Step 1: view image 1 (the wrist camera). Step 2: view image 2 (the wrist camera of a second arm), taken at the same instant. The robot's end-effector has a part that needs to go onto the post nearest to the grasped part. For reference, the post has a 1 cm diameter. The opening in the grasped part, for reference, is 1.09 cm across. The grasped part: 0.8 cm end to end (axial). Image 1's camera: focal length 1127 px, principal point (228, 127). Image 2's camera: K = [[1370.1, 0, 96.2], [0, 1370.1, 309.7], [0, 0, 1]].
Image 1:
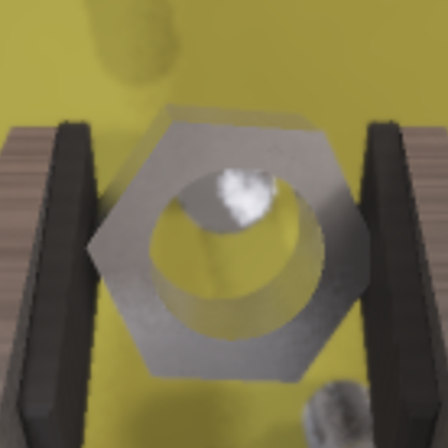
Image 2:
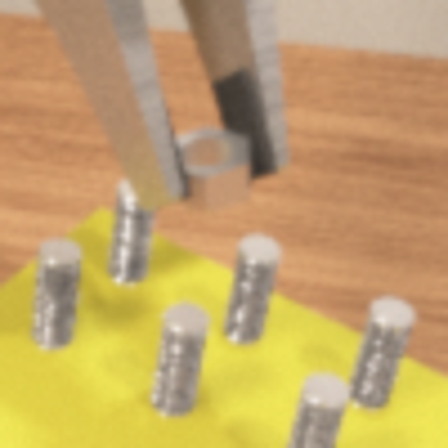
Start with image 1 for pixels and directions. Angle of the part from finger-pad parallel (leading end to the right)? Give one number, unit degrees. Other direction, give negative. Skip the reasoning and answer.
-7

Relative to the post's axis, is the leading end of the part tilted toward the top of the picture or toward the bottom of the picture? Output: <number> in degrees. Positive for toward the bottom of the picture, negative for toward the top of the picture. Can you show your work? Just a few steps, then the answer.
Leading end at (221, 223)
10 mm back along its center line: (240, 261)
If it were straight, that would be at (220, 240)
The difference has a component of 21.6 px toward the bottom of the picture
At about 16.61 px/mm, that's 21.6 / 16.61 = 1.3 mm
Its rear end leans asin(1.3 / 10) = 7° that way, so its leading end points toward the top of the picture
Final answer: -7
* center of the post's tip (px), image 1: (224, 185)
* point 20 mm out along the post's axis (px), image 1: (224, 203)
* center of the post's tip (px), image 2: (187, 317)
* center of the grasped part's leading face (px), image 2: (208, 188)
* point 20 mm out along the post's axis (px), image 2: (199, 243)
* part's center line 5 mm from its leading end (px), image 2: (208, 167)
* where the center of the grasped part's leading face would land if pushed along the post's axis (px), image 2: (187, 316)
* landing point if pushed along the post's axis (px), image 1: (223, 187)
